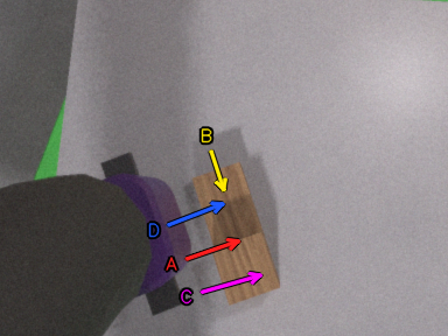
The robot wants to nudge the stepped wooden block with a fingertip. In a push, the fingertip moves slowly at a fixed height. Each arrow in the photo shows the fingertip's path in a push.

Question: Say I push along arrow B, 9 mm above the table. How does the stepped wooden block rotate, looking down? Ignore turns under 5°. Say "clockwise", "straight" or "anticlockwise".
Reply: straight
